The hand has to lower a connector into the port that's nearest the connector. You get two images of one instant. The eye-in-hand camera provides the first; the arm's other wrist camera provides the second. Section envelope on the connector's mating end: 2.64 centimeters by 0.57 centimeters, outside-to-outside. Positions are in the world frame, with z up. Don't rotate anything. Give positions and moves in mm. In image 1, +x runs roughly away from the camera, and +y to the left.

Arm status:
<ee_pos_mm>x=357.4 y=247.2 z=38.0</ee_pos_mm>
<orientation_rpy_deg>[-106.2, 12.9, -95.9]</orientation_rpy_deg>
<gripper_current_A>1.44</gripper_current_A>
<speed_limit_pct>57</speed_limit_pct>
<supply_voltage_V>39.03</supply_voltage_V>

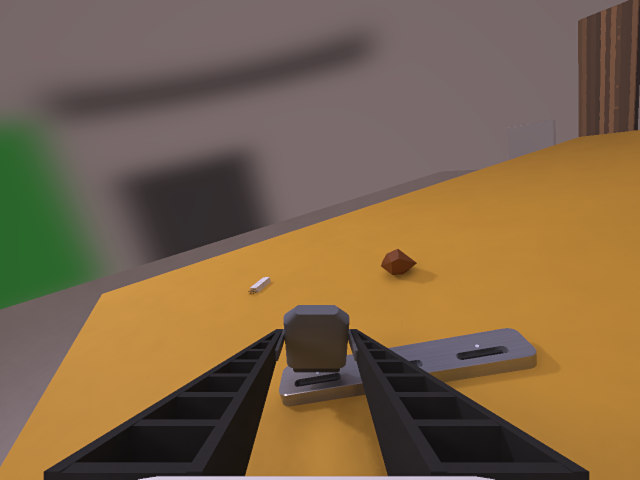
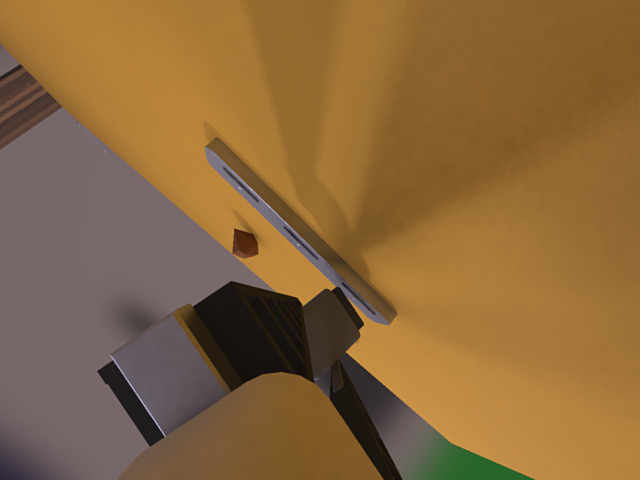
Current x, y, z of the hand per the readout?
x=357.4 y=247.2 z=38.0

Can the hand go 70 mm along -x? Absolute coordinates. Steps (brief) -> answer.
Now at x=357.4 y=247.2 z=38.0
Move by x=-70.0 y=0.0 z=0.0
x: 357.4 - 70.0 = 287.4
y: 247.2 + 0.0 = 247.2
z: 38.0 + 0.0 = 38.0
Answer: x=287.4 y=247.2 z=38.0

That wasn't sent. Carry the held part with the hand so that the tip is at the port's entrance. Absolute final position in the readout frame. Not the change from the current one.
x=355.8 y=248.1 z=31.8
